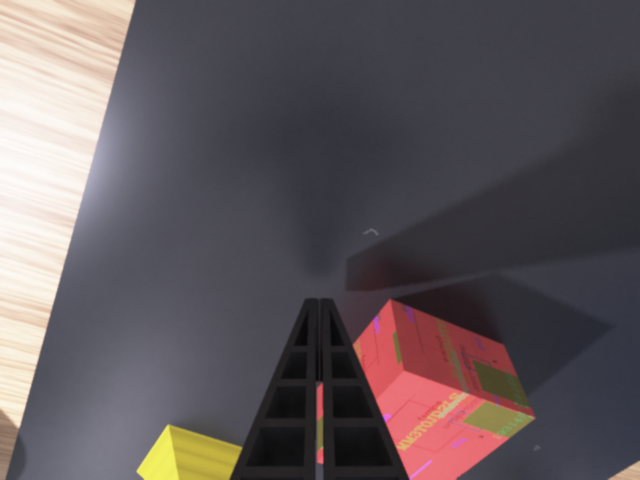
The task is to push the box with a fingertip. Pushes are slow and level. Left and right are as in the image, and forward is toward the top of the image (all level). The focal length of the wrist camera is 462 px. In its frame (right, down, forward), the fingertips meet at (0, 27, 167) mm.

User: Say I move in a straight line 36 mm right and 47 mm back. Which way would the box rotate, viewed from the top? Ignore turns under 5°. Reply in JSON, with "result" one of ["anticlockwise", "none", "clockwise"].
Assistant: {"result": "none"}

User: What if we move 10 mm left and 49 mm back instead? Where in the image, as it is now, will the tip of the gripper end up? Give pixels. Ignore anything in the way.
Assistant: (296, 399)
